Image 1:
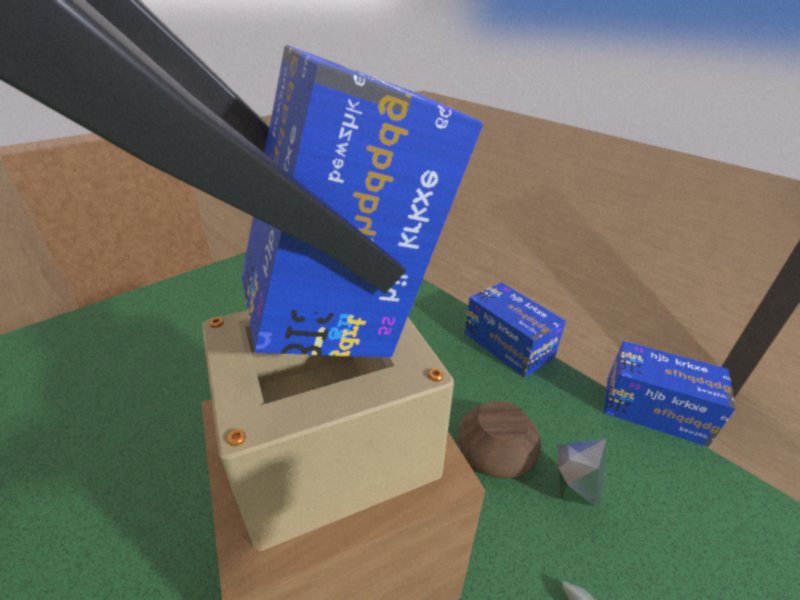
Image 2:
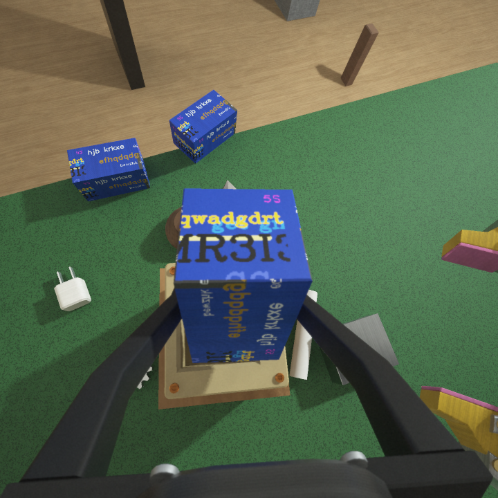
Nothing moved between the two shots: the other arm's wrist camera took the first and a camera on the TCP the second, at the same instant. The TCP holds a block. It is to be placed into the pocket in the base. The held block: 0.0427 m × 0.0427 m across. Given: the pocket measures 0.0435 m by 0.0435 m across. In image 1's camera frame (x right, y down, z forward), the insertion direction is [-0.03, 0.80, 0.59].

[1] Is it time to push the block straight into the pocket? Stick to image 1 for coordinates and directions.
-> Not yet. Swing the block's tail end 19 deg to the left and 4 deg nearer to the camera, pivoting on its tip. Twist it 3 deg anticlockwise, as seen from its tail end. Move the block 1.6 mm to the left and 9.1 mm further from the camera. Then slide it straight in.

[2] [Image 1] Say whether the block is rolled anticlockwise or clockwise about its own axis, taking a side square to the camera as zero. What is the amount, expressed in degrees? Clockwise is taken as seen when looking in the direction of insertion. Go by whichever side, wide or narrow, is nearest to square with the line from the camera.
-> 20 deg anticlockwise

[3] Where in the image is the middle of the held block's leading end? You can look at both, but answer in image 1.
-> (313, 317)

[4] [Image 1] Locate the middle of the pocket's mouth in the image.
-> (312, 342)

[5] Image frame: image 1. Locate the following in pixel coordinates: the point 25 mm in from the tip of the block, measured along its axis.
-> (332, 250)

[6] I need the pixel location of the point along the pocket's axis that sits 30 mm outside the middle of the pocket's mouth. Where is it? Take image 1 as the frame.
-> (302, 274)

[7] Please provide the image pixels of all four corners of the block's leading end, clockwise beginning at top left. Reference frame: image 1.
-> (243, 279), (353, 291), (389, 357), (256, 352)

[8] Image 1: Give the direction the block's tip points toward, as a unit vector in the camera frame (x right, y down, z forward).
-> [-0.32, 0.84, 0.44]

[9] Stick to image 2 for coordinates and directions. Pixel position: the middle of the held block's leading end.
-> (234, 321)

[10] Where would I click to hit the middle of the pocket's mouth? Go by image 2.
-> (217, 325)

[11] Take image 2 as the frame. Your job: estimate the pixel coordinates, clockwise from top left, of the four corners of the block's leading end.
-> (197, 289), (269, 287), (277, 359), (194, 362)

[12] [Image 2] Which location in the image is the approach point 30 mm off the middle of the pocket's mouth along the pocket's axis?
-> (217, 320)

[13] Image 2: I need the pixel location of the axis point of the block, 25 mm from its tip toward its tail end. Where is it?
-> (236, 298)

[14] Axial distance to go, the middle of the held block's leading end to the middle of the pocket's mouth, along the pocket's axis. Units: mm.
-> 18.7 mm

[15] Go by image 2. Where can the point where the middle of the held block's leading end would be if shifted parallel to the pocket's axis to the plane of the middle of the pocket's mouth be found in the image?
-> (232, 324)

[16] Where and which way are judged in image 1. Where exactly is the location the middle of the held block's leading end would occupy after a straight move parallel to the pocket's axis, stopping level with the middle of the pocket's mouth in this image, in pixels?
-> (318, 357)

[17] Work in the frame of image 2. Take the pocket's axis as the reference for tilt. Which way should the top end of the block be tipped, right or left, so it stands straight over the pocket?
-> It should be tipped right.

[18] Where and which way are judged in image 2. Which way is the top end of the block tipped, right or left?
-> It's tipped left.

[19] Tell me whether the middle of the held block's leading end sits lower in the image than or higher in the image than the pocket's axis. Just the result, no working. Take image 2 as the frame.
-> higher

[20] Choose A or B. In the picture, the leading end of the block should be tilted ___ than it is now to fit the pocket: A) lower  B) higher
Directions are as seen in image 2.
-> B

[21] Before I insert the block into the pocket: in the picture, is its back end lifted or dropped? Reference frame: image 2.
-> Lifted
